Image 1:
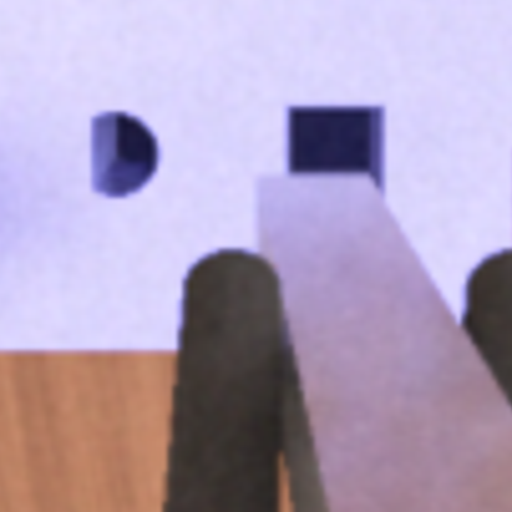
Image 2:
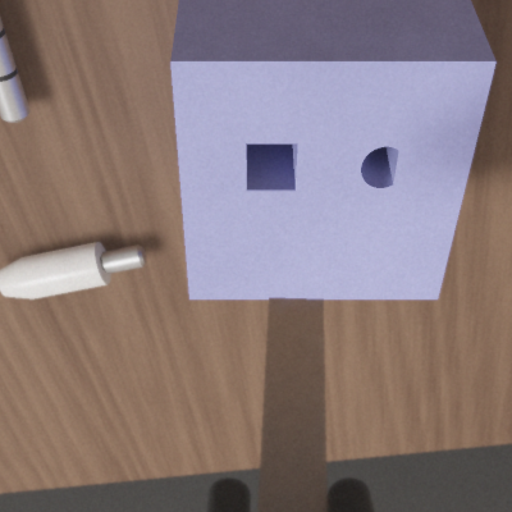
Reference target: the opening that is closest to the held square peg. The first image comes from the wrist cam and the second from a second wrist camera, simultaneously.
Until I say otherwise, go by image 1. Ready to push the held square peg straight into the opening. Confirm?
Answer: No. Tilt the held square peg's rear end 3° left, pivoting on its tip. Move the held square peg 2.6 mm right. Then slide it straight in.
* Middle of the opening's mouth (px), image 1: [334, 154]
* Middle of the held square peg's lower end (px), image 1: [312, 230]
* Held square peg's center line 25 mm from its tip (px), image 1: [341, 315]
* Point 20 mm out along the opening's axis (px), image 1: [341, 184]
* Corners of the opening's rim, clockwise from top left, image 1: [285, 106], [383, 106], [382, 202], [285, 202]
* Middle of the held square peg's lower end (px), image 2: [294, 319]
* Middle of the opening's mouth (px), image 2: [271, 167]
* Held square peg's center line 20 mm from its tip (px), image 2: [293, 421]
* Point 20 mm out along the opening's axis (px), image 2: [273, 236]
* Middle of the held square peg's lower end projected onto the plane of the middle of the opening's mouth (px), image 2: [286, 165]
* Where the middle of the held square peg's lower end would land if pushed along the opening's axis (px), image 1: [304, 158]
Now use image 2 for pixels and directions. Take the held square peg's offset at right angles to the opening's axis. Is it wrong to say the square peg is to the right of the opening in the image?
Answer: No
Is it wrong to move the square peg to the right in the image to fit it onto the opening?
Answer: Yes
